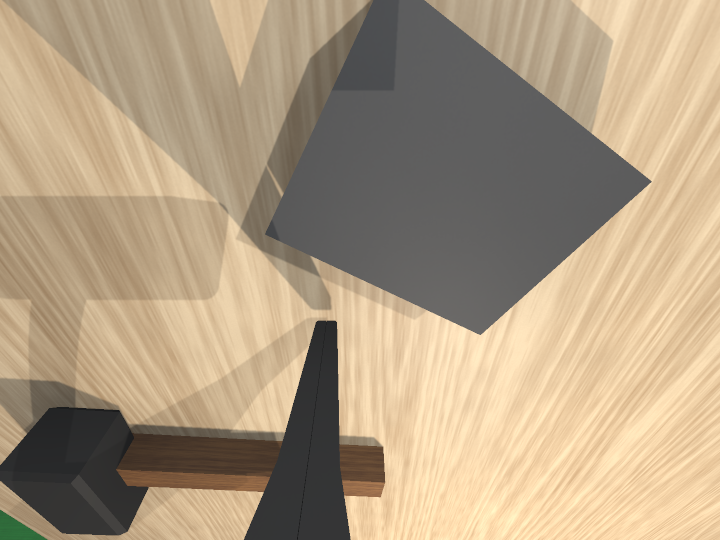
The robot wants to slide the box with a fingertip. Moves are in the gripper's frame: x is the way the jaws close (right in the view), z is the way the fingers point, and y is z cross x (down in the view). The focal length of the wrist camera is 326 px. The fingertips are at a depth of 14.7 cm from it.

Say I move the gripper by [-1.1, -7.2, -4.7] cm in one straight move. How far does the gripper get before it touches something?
All the way

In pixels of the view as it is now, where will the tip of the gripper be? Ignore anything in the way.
[233, 232]
